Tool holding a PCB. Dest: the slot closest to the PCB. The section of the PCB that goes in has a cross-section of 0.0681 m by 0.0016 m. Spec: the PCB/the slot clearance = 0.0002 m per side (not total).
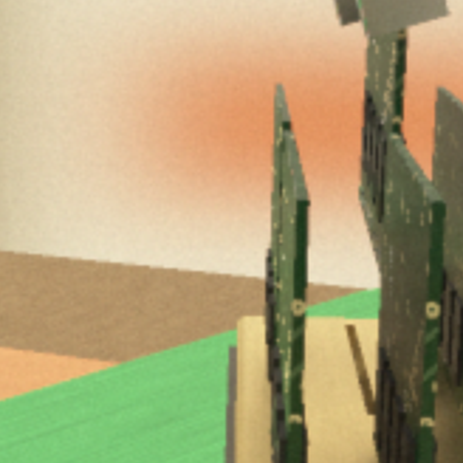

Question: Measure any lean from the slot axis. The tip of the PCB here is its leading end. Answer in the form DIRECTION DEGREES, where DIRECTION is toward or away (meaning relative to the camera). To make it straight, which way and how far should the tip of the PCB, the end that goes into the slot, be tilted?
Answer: toward 4
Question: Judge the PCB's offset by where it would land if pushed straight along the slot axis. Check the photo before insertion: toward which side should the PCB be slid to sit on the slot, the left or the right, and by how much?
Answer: The left, 1.6 mm
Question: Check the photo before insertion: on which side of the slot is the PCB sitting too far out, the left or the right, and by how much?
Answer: The right, 1.6 mm
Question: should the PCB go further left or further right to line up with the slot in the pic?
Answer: further left
